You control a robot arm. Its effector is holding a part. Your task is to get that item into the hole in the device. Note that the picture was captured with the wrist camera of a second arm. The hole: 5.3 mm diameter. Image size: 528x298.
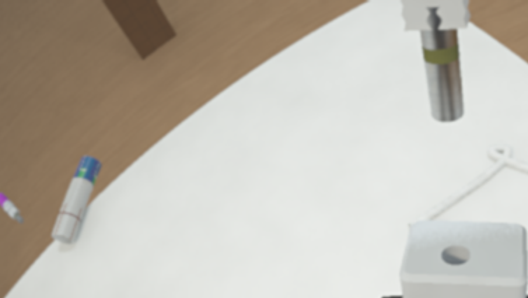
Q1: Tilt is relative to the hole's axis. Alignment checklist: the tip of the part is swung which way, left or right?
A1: right
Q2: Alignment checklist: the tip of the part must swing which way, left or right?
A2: left
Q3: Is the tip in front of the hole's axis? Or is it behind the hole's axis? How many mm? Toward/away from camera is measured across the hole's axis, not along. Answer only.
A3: 1.6 mm in front
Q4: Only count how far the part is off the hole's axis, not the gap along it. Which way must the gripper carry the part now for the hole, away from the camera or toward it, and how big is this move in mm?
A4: Away from the camera, 1.6 mm.
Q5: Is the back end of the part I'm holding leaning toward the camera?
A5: Yes.
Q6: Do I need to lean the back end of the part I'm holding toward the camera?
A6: No.
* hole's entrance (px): (455, 254)
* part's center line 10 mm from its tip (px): (440, 50)
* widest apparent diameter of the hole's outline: 30 px
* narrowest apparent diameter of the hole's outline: 20 px
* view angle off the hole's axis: 48 degrees
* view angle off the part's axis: 58 degrees
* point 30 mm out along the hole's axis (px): (449, 98)
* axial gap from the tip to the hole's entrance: 28.4 mm
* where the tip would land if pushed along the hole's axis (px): (454, 261)
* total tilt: 7 degrees
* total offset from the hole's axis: 1.7 mm
